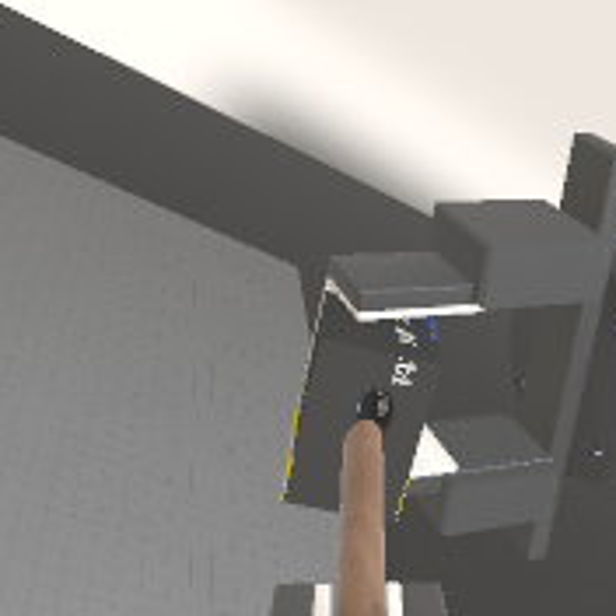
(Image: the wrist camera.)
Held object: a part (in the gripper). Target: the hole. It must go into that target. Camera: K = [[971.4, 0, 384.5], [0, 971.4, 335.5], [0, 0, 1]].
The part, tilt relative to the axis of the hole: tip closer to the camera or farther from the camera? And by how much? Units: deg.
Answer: 0 degrees
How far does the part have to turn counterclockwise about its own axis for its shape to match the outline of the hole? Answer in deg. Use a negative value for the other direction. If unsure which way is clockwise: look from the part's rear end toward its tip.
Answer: -2
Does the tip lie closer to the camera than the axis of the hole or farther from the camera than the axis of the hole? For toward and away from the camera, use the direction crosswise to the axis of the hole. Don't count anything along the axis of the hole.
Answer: closer
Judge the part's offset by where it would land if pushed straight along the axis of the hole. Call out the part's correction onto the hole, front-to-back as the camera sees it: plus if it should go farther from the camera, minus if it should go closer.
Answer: +8.2 mm
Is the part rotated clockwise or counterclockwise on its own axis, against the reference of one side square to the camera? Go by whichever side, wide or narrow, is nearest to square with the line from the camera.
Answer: clockwise
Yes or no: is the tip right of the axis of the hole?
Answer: no
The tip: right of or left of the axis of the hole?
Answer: left
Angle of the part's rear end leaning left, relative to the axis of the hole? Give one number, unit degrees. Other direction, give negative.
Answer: 0
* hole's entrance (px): [374, 414]
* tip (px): [362, 446]
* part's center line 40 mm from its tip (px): [360, 582]
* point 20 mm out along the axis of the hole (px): [374, 463]
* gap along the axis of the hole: 27.8 mm
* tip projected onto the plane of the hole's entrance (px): [363, 380]
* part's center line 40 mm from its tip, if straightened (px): [359, 583]
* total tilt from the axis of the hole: 0 degrees
